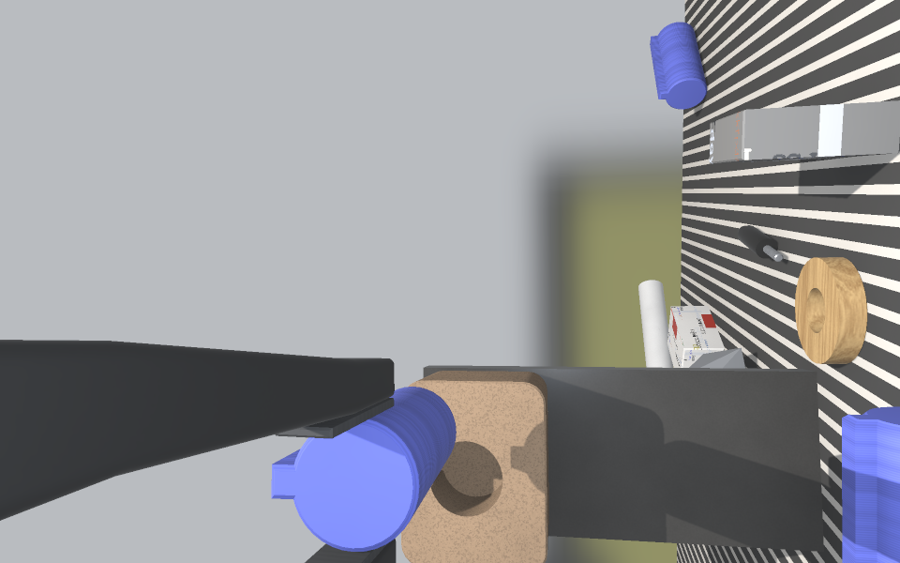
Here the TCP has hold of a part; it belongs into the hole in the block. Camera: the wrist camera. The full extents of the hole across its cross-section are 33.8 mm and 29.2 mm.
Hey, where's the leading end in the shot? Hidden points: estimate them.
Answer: (413, 430)
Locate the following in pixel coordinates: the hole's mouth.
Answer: (465, 478)
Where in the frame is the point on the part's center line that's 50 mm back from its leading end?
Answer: (375, 465)
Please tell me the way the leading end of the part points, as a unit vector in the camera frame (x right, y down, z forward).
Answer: [0.13, 0.07, 0.99]
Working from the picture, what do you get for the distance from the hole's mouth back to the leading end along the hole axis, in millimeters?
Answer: 43.0 mm
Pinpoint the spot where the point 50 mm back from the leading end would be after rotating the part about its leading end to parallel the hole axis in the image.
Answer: (366, 466)
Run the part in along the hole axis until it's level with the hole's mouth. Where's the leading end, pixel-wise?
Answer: (438, 411)
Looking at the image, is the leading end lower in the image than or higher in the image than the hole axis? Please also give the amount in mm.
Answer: higher, 26.1 mm
